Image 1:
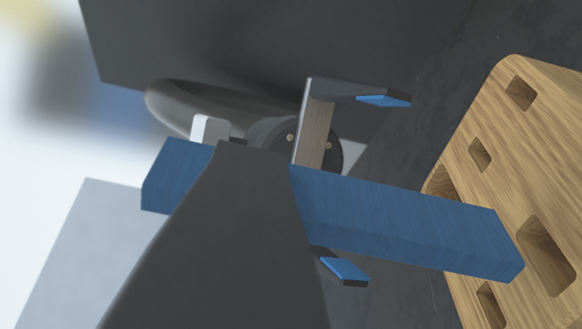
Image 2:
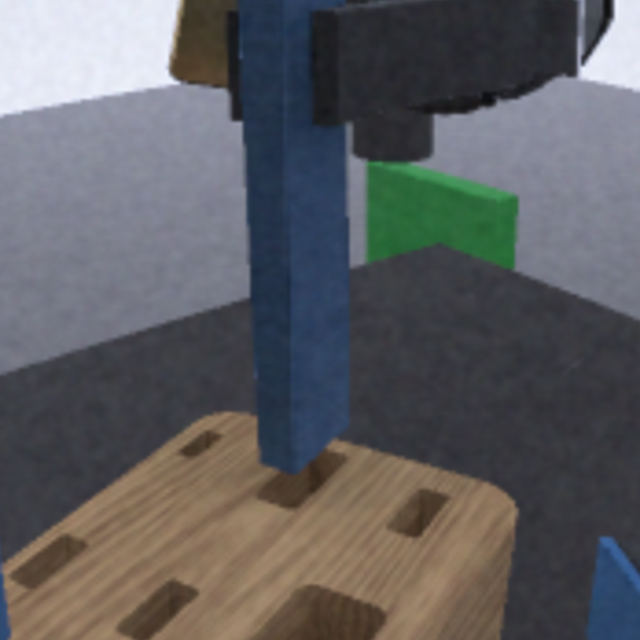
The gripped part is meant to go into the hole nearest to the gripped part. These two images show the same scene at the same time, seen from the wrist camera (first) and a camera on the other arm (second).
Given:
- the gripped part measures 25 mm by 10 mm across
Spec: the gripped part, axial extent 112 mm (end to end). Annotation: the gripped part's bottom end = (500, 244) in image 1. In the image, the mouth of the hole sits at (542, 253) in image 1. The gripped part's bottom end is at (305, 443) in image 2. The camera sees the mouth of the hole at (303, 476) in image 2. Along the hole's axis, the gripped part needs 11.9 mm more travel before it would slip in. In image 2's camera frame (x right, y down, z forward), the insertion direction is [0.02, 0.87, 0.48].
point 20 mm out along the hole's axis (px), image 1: (486, 241)
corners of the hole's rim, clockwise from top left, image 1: (533, 211), (579, 276), (552, 300), (513, 235)
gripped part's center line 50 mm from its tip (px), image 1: (355, 213)
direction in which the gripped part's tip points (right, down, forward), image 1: [0.97, 0.22, 0.12]
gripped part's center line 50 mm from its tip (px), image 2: (300, 234)
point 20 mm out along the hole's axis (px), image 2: (301, 403)
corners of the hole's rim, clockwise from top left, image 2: (251, 497), (310, 444), (351, 456), (294, 511)
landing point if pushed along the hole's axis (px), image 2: (306, 486)
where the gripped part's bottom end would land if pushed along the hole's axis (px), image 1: (532, 251)
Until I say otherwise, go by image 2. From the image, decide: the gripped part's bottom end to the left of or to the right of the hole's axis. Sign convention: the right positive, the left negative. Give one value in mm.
0.7
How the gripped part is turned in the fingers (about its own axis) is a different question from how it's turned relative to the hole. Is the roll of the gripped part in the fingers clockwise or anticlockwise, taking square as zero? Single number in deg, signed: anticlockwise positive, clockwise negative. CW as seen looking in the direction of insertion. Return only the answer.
-7
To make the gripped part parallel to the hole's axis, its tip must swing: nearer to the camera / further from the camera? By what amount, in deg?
0 degrees
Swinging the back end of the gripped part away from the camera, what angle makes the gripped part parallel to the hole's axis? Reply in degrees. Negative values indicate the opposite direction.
0
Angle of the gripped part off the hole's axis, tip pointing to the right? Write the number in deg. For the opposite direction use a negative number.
0
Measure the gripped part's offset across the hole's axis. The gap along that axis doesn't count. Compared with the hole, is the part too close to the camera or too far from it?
Too close
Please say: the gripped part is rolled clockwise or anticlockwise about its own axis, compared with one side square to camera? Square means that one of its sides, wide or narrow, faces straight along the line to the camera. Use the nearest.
clockwise
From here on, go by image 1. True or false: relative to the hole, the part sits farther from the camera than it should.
True
